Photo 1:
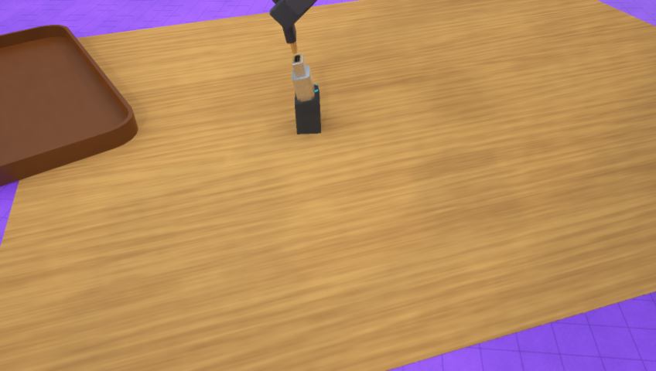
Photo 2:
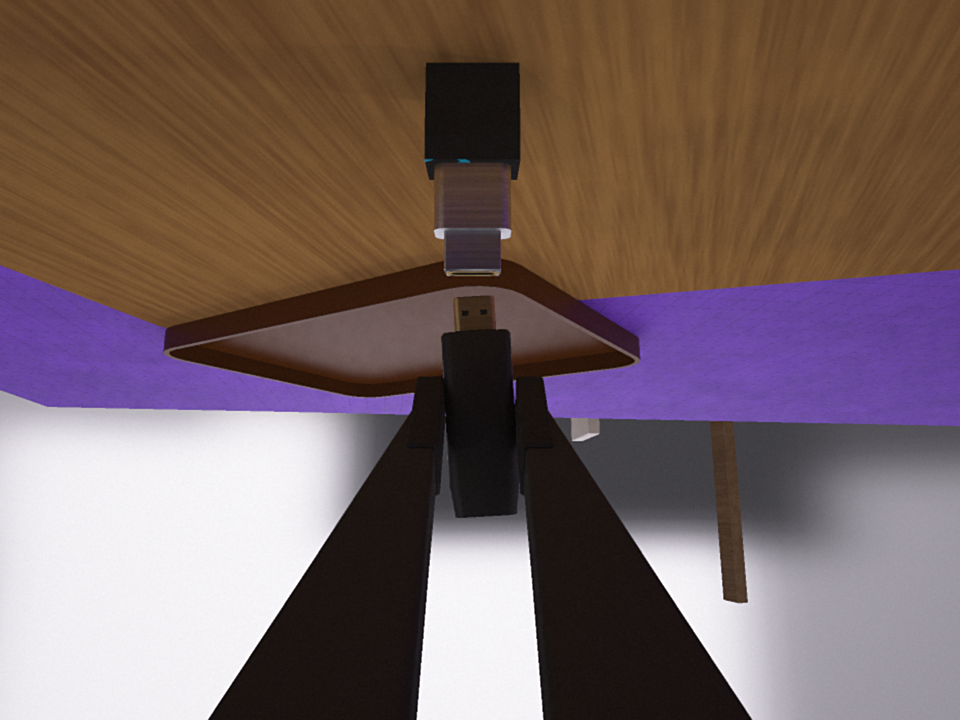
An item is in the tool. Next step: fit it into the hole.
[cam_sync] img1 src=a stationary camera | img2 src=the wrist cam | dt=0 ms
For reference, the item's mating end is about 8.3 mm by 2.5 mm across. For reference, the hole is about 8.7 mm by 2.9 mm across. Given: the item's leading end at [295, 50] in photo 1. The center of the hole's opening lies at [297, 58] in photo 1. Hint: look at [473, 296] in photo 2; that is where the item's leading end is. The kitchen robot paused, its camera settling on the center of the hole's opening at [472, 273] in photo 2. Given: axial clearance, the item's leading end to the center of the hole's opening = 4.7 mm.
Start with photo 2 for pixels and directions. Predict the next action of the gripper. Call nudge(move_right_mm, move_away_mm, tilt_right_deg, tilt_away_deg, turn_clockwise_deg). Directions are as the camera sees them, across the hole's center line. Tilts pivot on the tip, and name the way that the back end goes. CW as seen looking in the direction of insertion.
nudge(-0.1, 0.0, -3, 0, 0)
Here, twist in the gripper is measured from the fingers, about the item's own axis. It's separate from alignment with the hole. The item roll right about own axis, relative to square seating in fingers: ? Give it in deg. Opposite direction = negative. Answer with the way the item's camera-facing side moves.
0
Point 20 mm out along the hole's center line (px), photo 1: [287, 21]
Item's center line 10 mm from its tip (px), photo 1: [290, 32]
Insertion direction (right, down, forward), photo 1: [0.20, 0.77, 0.60]
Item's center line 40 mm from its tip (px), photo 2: [485, 498]
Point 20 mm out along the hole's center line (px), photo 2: [472, 373]
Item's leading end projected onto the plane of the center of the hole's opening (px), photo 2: [473, 273]
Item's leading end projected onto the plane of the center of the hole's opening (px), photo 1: [297, 58]
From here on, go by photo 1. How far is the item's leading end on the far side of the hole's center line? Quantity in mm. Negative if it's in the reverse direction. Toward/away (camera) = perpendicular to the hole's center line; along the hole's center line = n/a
-0.1
